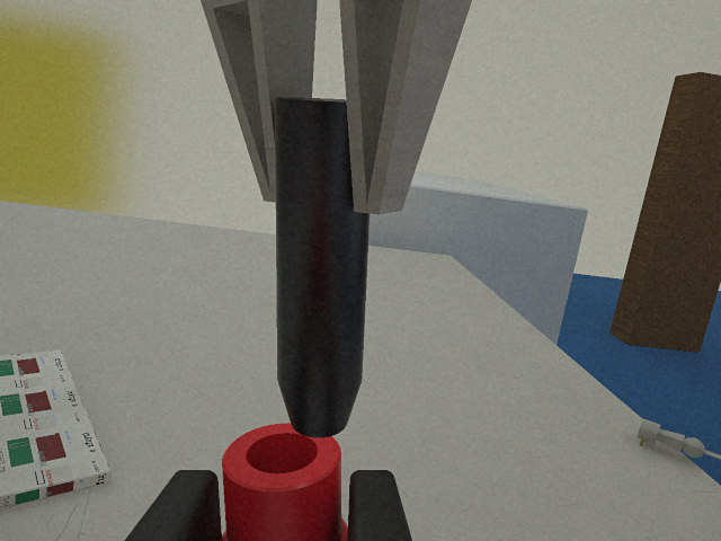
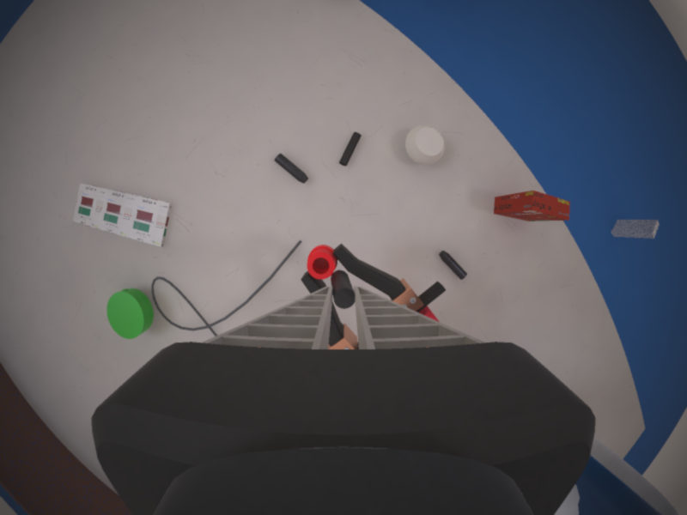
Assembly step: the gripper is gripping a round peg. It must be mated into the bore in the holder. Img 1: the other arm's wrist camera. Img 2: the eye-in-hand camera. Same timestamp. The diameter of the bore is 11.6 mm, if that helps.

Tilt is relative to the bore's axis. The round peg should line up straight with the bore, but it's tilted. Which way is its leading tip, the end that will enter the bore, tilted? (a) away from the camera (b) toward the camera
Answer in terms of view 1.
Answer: a
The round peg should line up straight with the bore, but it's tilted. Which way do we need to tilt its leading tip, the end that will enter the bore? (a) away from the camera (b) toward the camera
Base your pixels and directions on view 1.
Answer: b
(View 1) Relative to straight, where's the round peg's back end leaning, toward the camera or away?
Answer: It's leaning toward the camera.
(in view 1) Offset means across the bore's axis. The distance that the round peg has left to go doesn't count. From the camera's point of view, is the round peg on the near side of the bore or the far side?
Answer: The near side.
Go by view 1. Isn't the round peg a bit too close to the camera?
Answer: Yes
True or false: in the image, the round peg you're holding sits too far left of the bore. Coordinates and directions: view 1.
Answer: False
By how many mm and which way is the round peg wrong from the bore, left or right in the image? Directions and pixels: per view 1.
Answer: 5.6 mm right
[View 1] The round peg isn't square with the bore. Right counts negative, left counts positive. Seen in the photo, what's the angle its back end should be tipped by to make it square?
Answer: 1.5°
